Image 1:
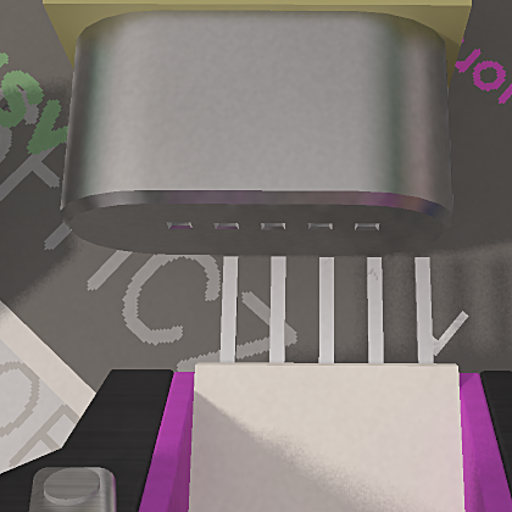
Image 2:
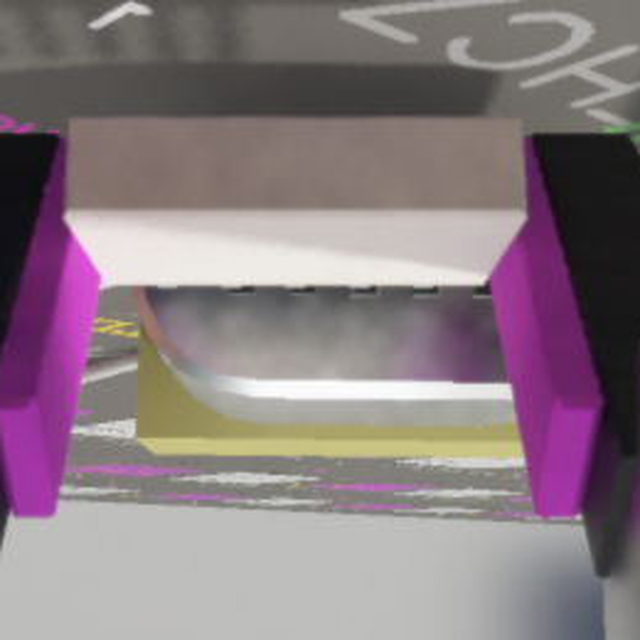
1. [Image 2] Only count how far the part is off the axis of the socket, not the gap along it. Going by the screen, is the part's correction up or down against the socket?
The correction is up on the screen.

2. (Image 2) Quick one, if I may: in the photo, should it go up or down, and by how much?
Up, 0.6 mm

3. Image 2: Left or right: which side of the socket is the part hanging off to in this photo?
left
